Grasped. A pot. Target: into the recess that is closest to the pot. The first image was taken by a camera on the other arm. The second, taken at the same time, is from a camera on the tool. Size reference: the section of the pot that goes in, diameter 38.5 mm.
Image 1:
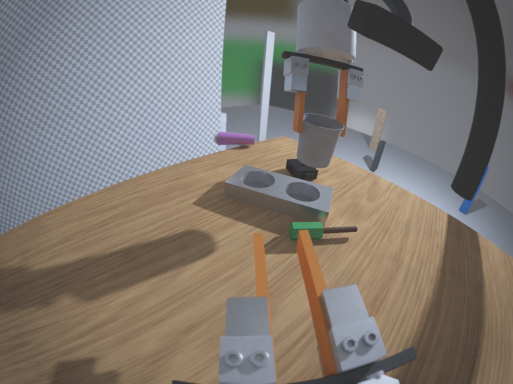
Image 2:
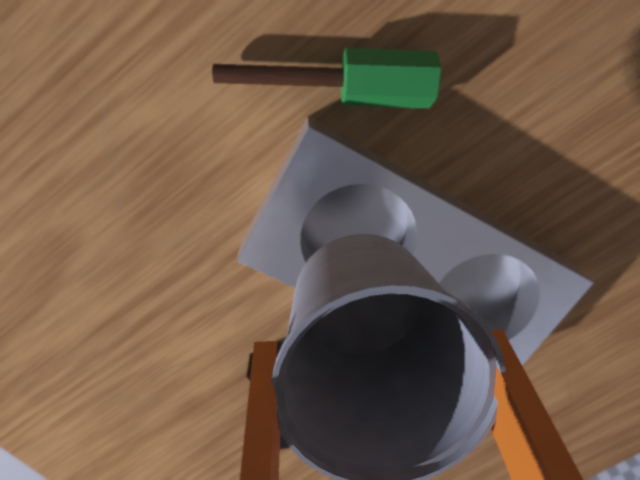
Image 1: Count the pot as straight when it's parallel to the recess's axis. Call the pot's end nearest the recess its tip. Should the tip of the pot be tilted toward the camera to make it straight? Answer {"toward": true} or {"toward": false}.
{"toward": true}
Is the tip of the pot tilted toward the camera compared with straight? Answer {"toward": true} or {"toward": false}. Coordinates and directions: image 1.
{"toward": false}
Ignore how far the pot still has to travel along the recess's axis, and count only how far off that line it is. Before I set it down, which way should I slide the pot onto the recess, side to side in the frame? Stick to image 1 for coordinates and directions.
Left
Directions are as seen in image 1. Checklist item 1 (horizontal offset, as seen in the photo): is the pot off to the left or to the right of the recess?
Right
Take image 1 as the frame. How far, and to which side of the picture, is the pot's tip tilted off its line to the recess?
2° to the left
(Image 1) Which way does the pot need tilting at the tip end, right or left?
Right
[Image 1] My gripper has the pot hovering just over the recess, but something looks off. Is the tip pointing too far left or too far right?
Too far left.
